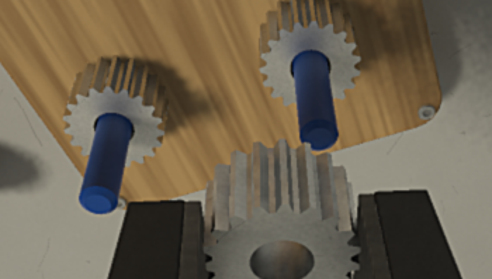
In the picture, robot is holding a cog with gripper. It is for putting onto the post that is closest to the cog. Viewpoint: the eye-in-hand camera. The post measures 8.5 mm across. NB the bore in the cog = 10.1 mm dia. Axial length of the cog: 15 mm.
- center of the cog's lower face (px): [279, 197]
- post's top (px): [319, 139]
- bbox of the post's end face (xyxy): [306, 128, 332, 150]
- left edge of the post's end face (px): [306, 140]
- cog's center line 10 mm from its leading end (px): [281, 240]
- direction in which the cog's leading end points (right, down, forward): [-0.08, -0.72, 0.69]
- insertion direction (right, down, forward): [-0.09, -0.70, 0.71]
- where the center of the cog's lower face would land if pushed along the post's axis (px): [273, 90]
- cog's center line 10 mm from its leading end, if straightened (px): [281, 238]
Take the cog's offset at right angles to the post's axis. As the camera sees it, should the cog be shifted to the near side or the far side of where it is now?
the far side
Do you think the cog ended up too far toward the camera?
Yes
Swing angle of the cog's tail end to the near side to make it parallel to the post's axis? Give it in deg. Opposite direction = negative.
2
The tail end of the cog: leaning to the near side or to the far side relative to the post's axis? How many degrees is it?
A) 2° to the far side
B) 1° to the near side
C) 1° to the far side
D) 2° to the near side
A
